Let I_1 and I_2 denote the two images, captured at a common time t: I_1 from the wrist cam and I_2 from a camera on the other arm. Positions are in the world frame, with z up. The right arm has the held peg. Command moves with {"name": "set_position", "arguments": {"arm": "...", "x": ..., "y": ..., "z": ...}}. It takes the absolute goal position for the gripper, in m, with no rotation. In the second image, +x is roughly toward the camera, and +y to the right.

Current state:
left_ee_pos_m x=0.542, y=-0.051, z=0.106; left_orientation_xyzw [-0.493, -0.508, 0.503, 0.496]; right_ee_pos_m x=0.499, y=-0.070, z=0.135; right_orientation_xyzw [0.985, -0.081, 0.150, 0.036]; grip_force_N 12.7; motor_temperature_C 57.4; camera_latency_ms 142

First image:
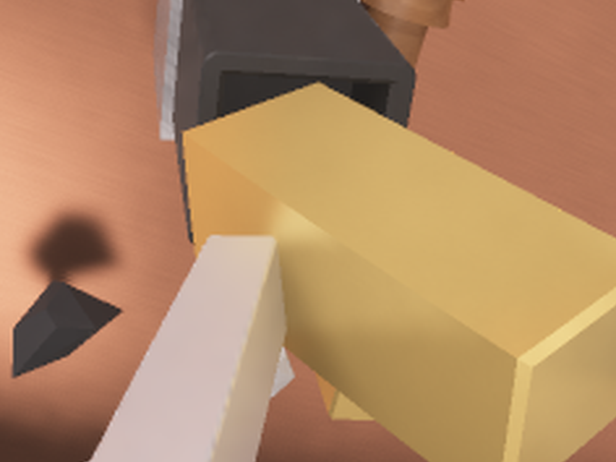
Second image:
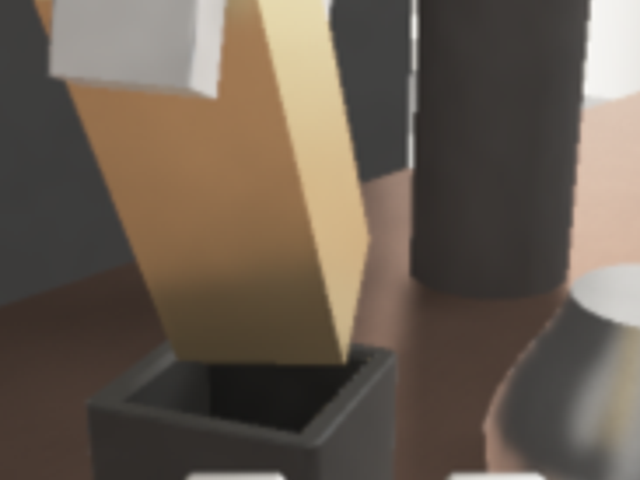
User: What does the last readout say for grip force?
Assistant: 12.7 N

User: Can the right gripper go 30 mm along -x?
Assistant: {"name": "set_position", "arguments": {"arm": "right", "x": 0.469, "y": -0.070, "z": 0.135}}
